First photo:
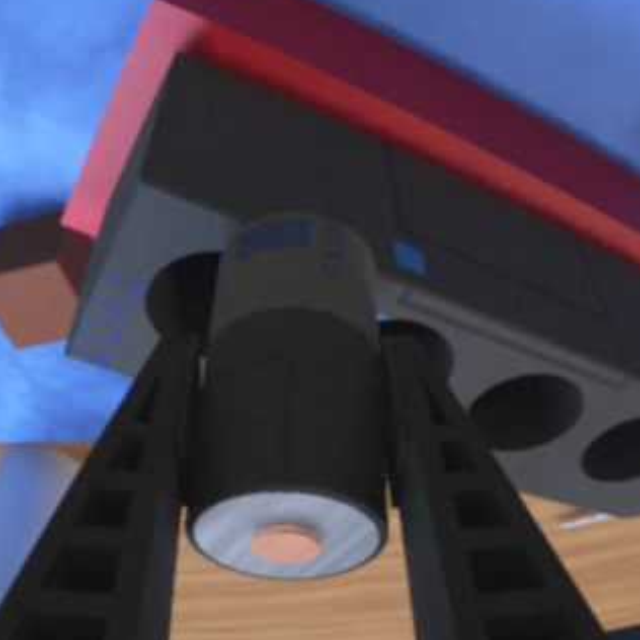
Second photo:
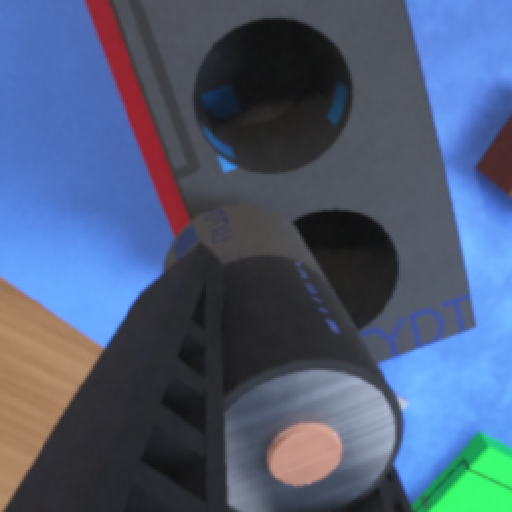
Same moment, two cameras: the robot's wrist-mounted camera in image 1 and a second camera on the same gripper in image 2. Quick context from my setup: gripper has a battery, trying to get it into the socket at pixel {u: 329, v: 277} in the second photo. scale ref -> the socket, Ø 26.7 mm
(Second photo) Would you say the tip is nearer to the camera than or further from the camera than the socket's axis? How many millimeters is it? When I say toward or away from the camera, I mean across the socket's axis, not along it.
8.4 mm nearer

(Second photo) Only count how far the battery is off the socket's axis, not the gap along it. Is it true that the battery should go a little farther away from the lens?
Yes
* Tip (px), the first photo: [297, 270]
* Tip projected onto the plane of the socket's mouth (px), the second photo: [235, 268]
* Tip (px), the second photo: [236, 272]
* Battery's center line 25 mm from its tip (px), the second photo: [263, 345]
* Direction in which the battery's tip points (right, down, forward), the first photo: [0.00, -0.70, 0.72]
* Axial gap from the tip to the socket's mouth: 1.6 mm
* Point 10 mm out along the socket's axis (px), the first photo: [214, 349]

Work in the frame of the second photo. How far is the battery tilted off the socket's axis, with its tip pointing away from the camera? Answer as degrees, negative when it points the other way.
-1

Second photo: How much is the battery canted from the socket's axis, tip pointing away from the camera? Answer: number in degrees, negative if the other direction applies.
-1
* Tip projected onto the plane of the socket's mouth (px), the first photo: [297, 264]
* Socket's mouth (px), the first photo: [218, 309]
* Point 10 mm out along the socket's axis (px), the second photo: [342, 302]

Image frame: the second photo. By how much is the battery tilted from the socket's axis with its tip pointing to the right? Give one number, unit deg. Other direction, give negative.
-3

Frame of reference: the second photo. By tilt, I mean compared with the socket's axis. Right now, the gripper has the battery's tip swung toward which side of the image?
Left
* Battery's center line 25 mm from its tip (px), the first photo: [292, 387]

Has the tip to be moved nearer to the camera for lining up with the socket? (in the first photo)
No

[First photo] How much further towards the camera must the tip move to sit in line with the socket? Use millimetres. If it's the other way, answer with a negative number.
-11.2
